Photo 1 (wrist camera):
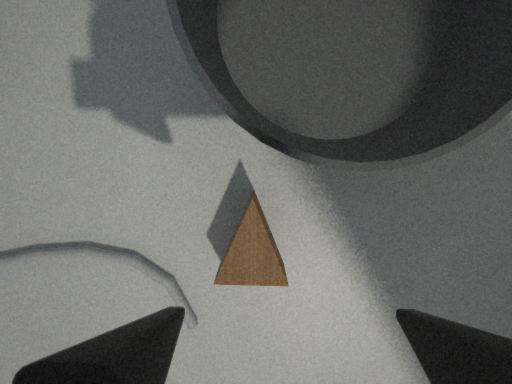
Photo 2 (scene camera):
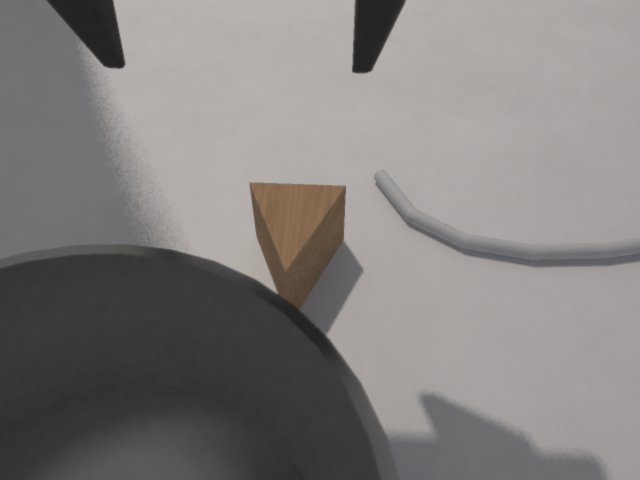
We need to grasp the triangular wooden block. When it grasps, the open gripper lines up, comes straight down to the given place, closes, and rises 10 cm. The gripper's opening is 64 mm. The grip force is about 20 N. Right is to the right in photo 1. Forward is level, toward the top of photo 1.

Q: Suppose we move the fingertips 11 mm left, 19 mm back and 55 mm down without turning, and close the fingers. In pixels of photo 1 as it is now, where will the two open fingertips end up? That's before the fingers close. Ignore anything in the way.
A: (189, 286) and (321, 287)

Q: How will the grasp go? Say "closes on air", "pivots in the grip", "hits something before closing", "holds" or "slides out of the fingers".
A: closes on air

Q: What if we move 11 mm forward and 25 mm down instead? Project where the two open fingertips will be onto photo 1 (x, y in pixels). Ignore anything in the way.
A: (199, 249) and (368, 250)

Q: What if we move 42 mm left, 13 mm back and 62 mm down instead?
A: (131, 269) and (257, 270)

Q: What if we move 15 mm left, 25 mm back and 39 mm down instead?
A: (174, 315) and (319, 317)
